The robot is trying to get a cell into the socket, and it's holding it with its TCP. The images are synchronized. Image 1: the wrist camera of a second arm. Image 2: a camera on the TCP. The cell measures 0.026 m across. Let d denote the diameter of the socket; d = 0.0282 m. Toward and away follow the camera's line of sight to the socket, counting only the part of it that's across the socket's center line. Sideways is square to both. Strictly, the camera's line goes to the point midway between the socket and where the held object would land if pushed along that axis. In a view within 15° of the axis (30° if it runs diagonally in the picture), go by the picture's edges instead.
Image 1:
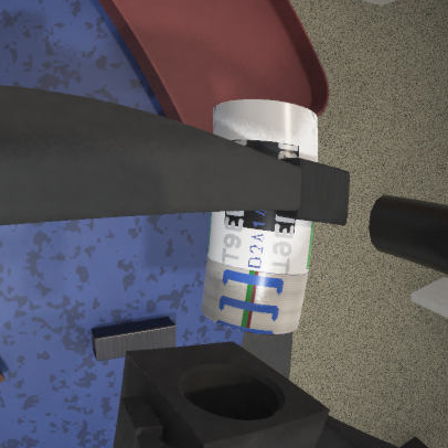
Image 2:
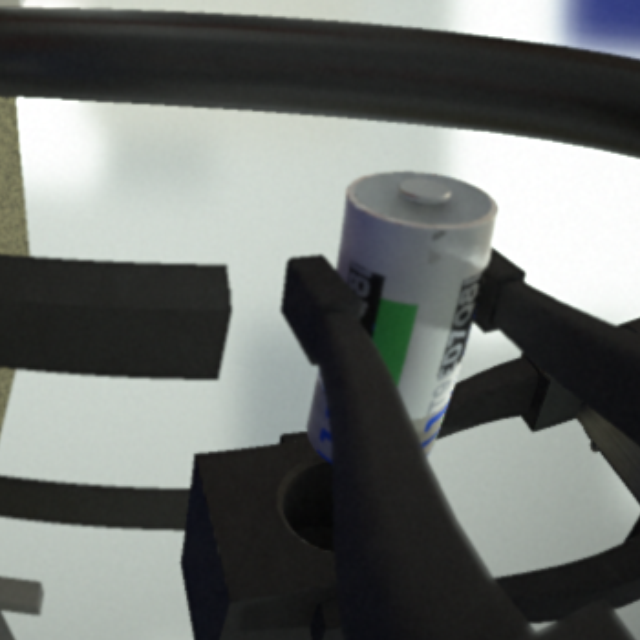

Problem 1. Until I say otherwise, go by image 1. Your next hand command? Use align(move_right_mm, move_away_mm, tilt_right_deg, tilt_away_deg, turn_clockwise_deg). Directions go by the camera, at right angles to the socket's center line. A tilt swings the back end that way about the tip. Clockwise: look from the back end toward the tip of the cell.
align(-0.5, 0.1, 0, 0, 0)
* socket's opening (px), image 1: x=232, y=388
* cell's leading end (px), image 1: x=249, y=316
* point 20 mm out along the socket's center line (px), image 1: x=247, y=318
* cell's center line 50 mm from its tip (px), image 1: x=265, y=112
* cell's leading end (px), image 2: x=370, y=431
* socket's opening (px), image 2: x=348, y=500
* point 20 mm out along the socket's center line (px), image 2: x=369, y=434
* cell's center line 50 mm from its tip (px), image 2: x=423, y=195
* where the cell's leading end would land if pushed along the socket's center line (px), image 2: x=349, y=498
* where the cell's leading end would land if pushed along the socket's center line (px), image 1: x=233, y=388
